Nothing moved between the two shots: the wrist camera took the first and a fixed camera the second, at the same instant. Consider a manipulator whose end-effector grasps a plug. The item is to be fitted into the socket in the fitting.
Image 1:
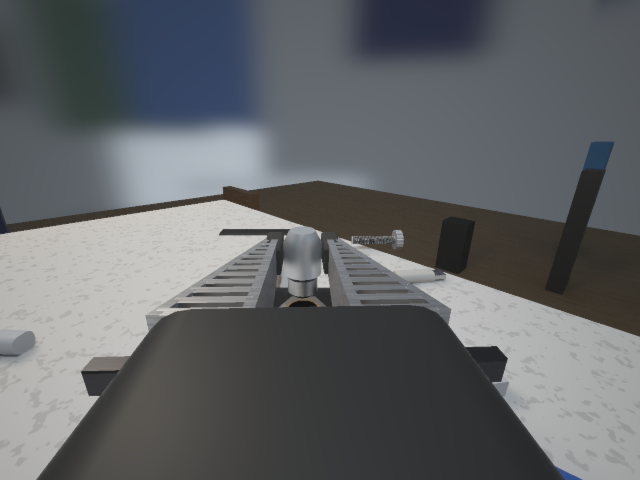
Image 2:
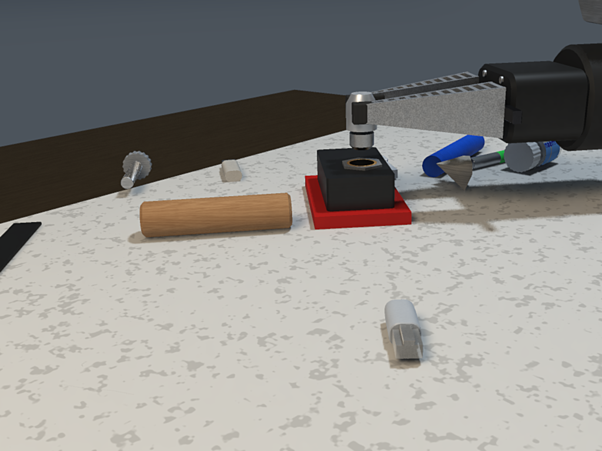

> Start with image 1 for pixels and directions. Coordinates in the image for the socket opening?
[302, 308]
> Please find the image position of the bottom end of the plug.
[302, 292]
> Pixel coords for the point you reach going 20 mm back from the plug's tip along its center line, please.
[302, 261]
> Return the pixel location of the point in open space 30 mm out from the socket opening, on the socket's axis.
[302, 262]
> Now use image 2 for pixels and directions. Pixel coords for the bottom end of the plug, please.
[361, 148]
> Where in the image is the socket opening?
[361, 162]
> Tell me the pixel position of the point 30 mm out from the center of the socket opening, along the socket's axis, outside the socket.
[361, 121]
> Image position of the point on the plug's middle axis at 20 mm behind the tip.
[361, 120]
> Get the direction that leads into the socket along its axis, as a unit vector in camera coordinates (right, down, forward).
[0.04, 0.94, 0.34]
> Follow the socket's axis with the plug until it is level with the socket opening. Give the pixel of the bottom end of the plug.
[361, 162]
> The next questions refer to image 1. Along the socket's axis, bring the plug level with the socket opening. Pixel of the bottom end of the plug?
[302, 308]
